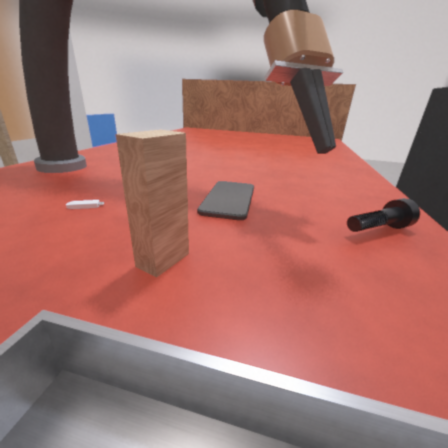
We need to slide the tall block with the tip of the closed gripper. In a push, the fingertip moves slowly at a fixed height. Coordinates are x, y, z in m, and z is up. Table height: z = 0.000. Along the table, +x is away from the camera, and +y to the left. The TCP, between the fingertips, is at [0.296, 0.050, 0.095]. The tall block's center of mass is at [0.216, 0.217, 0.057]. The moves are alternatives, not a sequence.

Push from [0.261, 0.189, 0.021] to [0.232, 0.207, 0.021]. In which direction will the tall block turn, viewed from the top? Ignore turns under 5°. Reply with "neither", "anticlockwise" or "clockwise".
neither

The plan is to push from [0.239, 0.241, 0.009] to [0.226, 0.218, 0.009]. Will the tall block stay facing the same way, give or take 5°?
No
